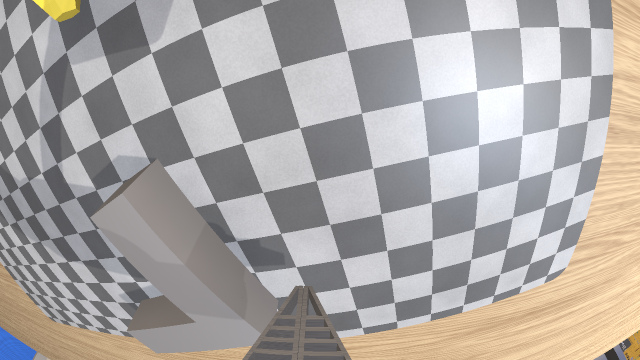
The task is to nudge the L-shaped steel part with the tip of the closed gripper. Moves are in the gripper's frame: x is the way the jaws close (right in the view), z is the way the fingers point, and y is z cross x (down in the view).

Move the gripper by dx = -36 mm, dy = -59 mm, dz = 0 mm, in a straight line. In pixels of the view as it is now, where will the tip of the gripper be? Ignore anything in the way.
(189, 173)

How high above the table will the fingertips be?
19 mm

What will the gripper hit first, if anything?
Nothing

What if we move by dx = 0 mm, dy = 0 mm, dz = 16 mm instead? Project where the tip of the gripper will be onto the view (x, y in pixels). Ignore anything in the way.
(306, 265)
